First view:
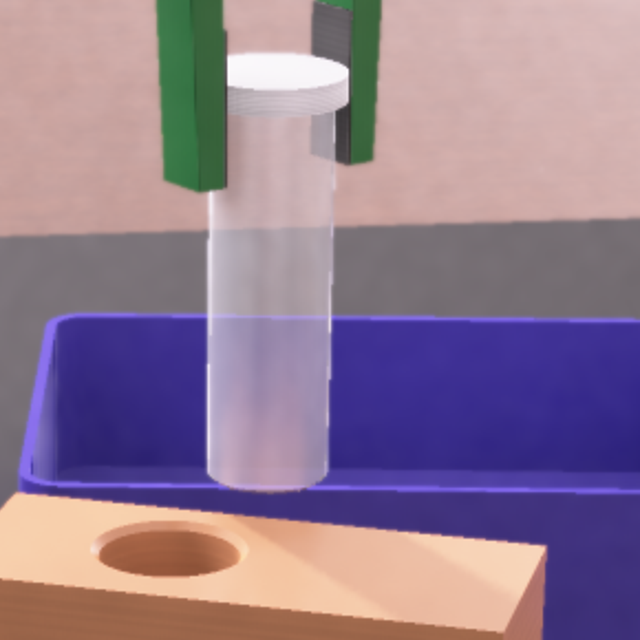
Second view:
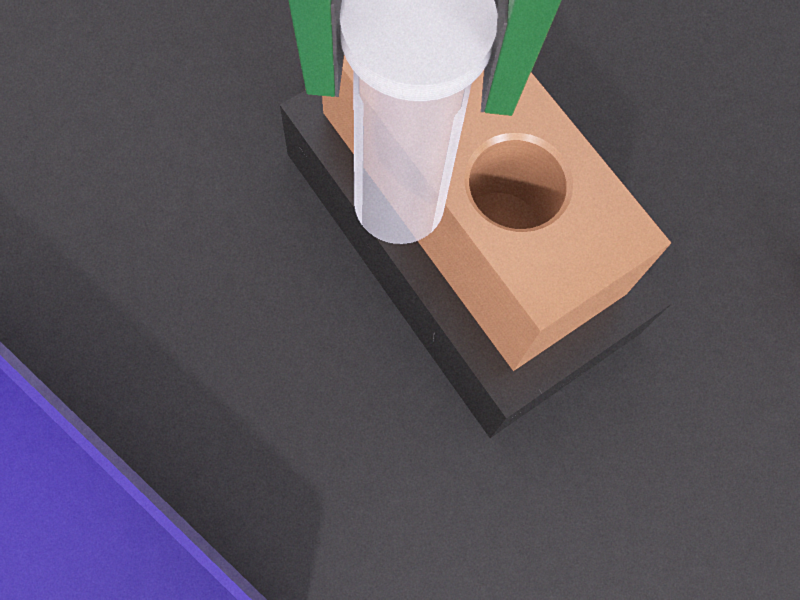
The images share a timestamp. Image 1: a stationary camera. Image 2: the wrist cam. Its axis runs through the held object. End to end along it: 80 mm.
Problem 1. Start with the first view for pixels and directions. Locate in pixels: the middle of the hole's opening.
(169, 548)
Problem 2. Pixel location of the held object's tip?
(266, 475)
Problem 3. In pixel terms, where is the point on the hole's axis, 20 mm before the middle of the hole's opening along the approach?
(170, 448)
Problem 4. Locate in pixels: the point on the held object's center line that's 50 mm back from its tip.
(270, 226)
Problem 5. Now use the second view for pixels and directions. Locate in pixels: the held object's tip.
(399, 203)
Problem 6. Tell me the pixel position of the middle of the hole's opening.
(518, 181)
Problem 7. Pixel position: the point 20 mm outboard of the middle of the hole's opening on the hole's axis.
(532, 146)
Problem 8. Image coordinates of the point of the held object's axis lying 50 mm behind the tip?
(409, 103)
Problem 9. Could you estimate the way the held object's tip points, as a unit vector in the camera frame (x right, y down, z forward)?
[-0.04, 0.32, 0.95]
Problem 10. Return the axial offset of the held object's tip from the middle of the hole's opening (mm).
5 mm
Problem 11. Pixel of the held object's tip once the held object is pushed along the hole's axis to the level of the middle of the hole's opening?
(398, 210)
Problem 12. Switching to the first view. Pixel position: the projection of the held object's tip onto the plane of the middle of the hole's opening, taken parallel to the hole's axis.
(266, 496)
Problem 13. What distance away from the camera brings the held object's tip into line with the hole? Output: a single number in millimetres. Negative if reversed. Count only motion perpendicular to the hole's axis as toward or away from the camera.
-28
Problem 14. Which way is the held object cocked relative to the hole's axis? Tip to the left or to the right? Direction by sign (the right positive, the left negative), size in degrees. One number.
0
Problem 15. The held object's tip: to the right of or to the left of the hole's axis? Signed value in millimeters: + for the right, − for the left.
19
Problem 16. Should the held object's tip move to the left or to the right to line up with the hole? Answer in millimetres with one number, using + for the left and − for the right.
19
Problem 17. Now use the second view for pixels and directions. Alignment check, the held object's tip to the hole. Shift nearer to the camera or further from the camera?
Further
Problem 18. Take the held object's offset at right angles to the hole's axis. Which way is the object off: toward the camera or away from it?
Toward the camera, 17 mm.
